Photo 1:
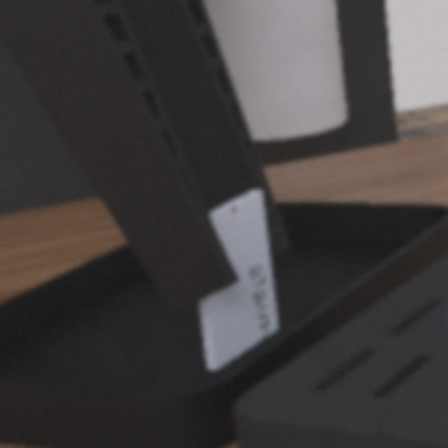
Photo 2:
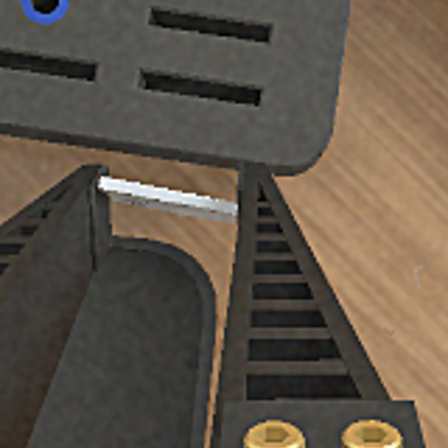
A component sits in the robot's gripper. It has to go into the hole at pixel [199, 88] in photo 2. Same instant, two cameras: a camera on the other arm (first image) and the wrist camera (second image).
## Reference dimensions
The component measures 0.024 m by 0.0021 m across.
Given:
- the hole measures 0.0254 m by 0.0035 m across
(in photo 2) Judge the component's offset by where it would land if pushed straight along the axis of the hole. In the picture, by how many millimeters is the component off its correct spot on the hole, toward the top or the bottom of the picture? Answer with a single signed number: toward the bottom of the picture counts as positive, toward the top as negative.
+25 mm
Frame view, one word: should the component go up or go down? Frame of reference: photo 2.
up
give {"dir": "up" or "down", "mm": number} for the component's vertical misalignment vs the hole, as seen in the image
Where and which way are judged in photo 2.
{"dir": "down", "mm": 25}
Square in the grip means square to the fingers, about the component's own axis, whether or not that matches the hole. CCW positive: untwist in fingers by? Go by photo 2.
+11°
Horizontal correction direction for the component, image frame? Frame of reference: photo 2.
right
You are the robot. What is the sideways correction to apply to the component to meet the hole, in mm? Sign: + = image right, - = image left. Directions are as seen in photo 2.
+4 mm
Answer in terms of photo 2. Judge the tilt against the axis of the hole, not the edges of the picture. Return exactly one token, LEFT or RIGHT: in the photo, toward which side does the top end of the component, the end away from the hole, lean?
RIGHT
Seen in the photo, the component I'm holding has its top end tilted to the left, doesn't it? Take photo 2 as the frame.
No
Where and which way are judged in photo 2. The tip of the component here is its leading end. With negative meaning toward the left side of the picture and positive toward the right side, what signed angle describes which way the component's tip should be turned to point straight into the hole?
+2°
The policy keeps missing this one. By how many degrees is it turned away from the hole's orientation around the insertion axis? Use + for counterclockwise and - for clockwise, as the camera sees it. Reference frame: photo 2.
-2°
